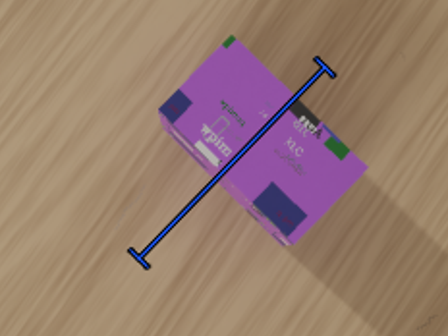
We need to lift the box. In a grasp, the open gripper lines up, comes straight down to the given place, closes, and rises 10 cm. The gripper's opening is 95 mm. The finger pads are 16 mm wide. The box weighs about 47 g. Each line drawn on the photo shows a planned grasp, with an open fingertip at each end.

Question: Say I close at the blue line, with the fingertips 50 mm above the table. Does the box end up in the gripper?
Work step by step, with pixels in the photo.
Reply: Open fingertips: (139, 258) and (324, 67)
Way in: clear.
The fingers overlap it by 30 mm from their tips.
Width at the pads: 35 mm
Once gripped, the pads press on it head-on.
Weight: about 47 g
Center of mass: (258, 146), 3 mm horizontally from the middle of where it's gripped
The pads can hold that.
Answer: Yes
